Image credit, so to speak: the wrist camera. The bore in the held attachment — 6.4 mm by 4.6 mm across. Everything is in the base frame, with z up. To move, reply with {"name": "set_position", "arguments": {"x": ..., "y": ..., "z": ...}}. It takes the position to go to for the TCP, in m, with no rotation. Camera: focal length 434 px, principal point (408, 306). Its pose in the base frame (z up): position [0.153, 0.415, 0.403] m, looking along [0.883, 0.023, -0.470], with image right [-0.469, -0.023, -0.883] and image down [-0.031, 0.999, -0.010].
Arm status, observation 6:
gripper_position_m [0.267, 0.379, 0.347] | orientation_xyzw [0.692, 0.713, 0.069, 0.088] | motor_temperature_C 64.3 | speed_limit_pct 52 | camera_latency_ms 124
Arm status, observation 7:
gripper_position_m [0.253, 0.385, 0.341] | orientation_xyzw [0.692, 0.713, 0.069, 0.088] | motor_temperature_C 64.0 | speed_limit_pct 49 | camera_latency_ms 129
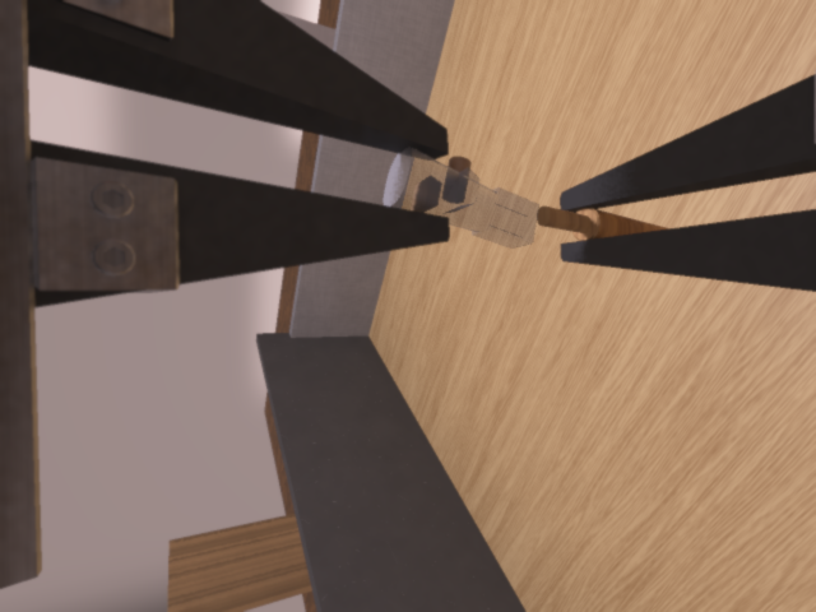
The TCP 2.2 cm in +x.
{"name": "set_position", "arguments": {"x": 0.275, "y": 0.385, "z": 0.341}}

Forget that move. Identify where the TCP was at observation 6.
[0.267, 0.379, 0.347]
